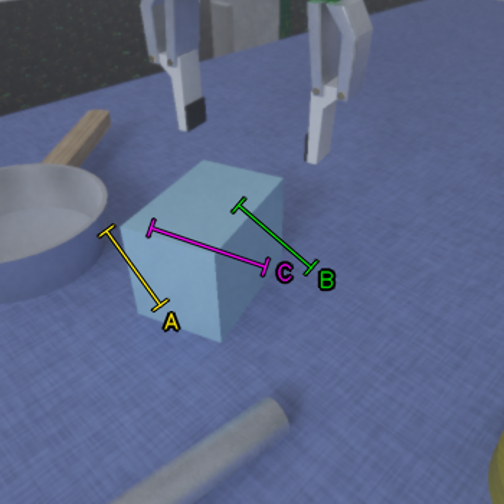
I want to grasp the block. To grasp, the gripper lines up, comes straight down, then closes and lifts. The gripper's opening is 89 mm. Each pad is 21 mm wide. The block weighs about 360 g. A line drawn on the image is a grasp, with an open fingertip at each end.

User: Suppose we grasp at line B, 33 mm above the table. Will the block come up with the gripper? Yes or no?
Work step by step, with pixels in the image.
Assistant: Open fingertips: [238, 205] and [311, 267]
Way in: a finger hits the block at [223, 166].
Answer: No
